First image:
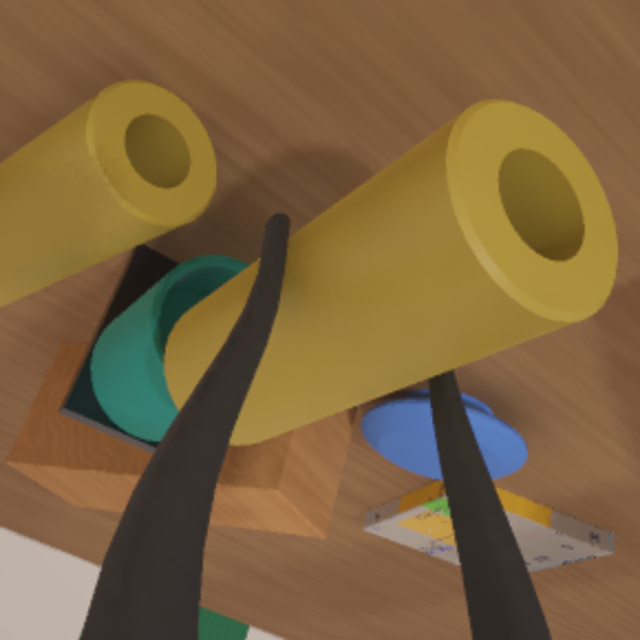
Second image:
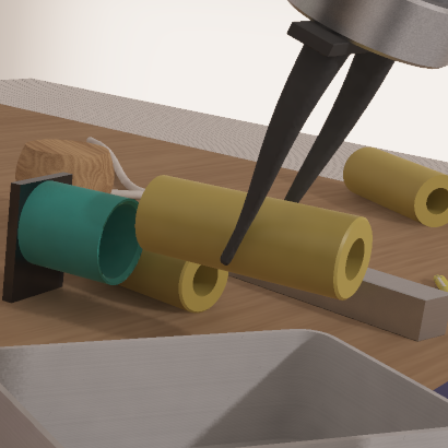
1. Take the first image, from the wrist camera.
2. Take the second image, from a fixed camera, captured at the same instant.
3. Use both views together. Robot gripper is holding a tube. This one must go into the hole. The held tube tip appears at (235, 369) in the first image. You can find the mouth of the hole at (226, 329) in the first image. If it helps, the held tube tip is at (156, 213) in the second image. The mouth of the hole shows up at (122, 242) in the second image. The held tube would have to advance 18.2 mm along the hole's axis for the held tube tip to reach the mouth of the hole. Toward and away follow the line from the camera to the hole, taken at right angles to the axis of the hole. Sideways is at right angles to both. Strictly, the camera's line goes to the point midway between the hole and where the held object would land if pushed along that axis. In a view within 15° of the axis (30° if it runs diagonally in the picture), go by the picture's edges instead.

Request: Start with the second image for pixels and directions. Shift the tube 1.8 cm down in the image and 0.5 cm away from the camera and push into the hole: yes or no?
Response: Yes. It's already straight, so go ahead.
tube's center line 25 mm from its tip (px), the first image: (284, 343)
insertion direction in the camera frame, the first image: [-0.57, 0.33, 0.75]
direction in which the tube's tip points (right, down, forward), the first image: [-0.58, 0.33, 0.75]
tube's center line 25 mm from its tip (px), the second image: (199, 223)
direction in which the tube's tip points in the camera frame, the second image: [-0.78, -0.25, 0.58]
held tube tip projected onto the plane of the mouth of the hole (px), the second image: (126, 206)
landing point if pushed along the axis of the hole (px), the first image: (205, 386)

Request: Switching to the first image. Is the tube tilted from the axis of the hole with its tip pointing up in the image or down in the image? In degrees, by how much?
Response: up, 0.4°
